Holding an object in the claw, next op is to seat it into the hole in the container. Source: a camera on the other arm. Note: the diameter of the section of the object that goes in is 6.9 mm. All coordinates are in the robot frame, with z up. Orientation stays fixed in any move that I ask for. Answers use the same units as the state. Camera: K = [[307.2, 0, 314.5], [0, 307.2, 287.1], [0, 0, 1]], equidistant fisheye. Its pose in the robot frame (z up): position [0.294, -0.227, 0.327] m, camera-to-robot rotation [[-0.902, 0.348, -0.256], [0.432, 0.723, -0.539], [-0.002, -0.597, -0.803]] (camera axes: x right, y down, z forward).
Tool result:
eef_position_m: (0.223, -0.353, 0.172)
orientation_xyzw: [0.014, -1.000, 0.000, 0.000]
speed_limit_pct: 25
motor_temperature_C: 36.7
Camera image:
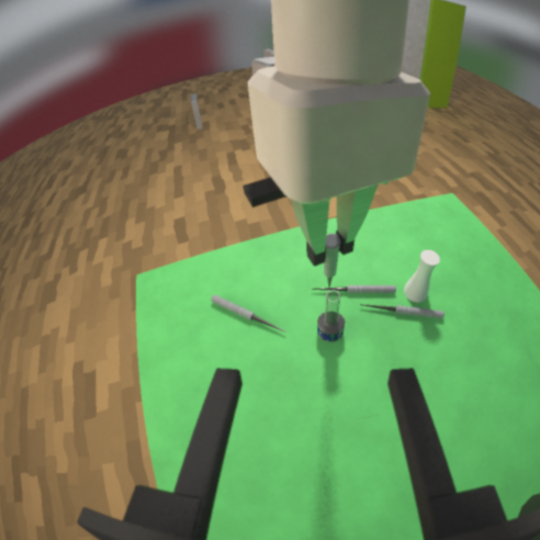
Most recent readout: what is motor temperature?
36.7 C

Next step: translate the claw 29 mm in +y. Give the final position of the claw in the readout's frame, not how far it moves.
(0.223, -0.324, 0.172)
